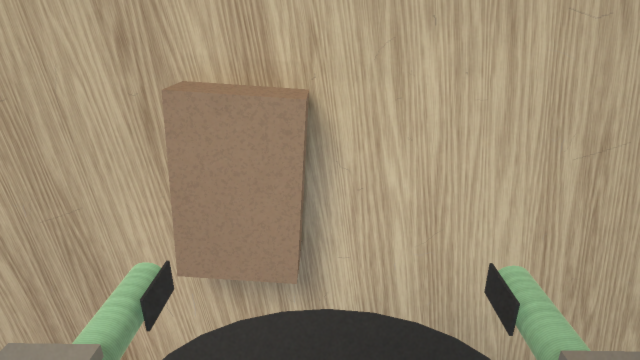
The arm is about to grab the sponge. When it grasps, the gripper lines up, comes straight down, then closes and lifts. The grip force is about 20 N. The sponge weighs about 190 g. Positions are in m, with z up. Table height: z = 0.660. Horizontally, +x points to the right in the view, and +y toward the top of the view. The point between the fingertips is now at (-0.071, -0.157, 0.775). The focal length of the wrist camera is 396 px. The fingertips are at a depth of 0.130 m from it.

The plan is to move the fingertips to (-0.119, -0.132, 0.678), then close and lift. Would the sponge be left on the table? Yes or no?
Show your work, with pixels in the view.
Open fingertips: (142, 127) and (335, 127)
Their height above the table: 0.018 m
Way in: clear.
The fingers overlap it by 0.012 m from their tips.
Width at the pads: 0.070 m
Once gripped, the pads press on it head-on.
Weight: about 190 g
Center of mass: (241, 185), 0.035 m horizontally from the middle of where it's gripped
The pads can hold that.
Answer: No

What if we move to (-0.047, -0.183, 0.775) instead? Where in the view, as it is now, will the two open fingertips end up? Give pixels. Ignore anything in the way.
(250, 336) and (545, 340)

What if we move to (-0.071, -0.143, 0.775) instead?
(166, 236) and (493, 239)

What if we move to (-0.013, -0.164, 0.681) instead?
(340, 185) and (528, 186)

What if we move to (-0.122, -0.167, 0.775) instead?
(29, 297) and (329, 300)

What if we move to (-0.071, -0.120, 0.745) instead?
(187, 141) and (472, 141)

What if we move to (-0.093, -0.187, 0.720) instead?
(176, 260) and (388, 262)

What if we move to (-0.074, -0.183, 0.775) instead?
(174, 335) and (466, 339)
